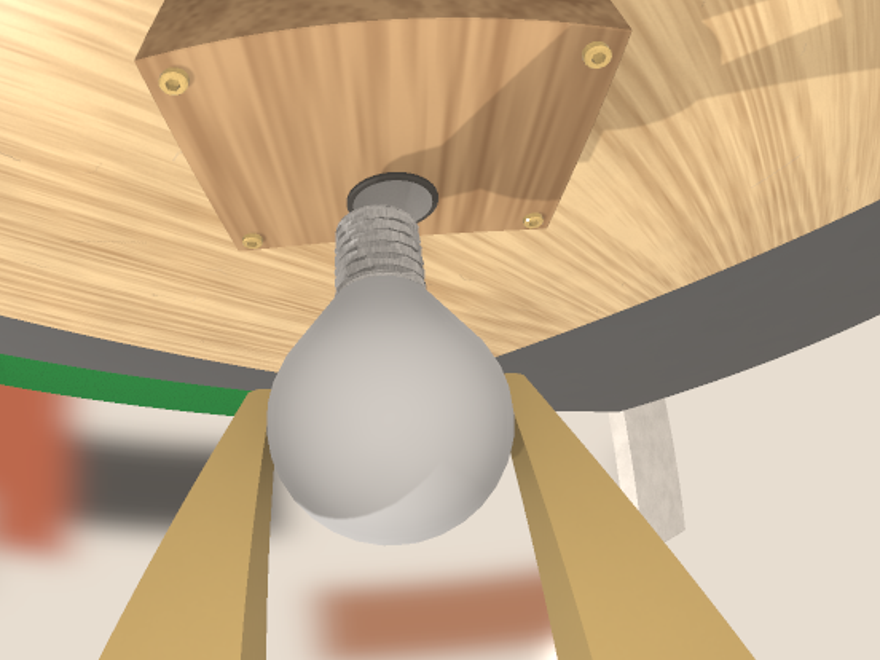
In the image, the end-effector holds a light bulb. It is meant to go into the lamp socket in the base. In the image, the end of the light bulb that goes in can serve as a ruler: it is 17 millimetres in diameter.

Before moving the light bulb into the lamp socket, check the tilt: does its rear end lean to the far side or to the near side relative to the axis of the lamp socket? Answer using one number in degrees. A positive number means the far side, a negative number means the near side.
-8
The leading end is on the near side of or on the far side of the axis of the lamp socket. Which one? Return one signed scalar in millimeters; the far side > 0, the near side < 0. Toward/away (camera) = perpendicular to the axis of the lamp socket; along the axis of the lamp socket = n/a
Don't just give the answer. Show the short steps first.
Leading end at (376, 231), lamp socket at (392, 205)
Gap along the axis ≈ 10.4 mm
Pushed straight in, it lands at (373, 190)
Its miss has a component of 16.3 px to the near side
Scale that way ≈ 2.74 px/mm
Offset = 16.3 / 2.74 = 5.9 mm
=> -5.9
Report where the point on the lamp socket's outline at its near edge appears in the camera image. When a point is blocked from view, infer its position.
(391, 180)
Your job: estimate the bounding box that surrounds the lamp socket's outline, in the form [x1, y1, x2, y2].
[353, 180, 432, 226]
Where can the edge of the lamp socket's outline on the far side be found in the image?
(394, 226)
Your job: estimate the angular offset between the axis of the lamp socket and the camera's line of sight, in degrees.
54°
